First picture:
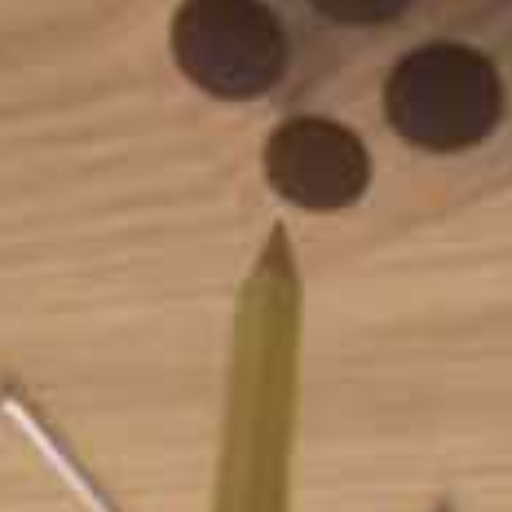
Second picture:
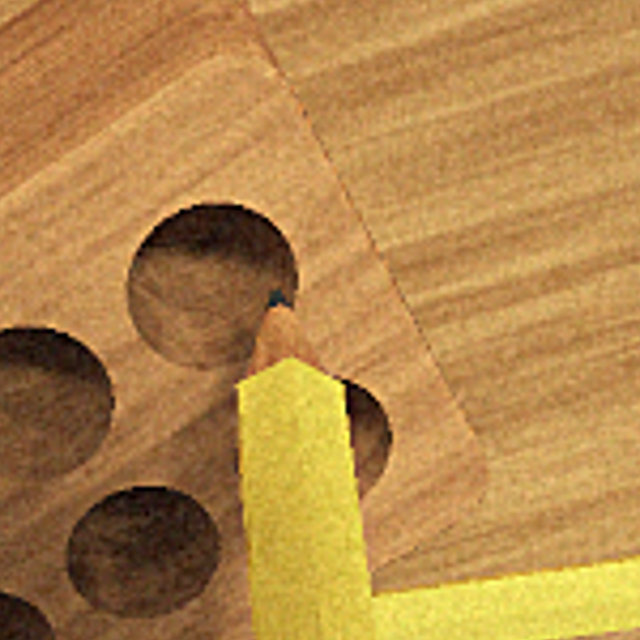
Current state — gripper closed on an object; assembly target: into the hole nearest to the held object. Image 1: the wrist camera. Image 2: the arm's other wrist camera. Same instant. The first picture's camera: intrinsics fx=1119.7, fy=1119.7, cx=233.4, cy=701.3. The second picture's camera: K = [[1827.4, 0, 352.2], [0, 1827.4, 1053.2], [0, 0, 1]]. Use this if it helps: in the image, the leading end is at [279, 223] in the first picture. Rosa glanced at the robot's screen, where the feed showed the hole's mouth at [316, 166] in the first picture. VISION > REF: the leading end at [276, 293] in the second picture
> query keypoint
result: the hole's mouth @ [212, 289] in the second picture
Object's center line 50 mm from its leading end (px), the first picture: [254, 485]
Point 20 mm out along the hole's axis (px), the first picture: [289, 267]
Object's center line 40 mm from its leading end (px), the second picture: [309, 599]
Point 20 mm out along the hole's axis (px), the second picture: [257, 405]
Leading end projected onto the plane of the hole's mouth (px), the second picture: [258, 251]
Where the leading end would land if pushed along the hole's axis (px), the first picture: [290, 185]
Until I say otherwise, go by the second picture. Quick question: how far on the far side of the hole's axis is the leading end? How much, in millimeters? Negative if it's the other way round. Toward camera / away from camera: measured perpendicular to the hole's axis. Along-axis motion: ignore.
-1.5
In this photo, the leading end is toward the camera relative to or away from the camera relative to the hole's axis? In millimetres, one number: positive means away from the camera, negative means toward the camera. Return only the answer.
-1.5
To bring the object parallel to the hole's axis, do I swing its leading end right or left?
Left
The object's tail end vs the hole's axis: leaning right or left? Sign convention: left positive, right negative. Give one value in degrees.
10
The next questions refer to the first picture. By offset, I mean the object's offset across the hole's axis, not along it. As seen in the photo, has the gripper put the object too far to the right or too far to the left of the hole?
It has put it too far to the left.
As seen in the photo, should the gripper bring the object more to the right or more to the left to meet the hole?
It should bring it more to the right.
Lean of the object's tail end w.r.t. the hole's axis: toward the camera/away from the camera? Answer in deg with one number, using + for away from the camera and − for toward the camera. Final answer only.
-7
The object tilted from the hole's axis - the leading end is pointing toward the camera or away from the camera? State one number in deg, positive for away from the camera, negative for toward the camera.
7
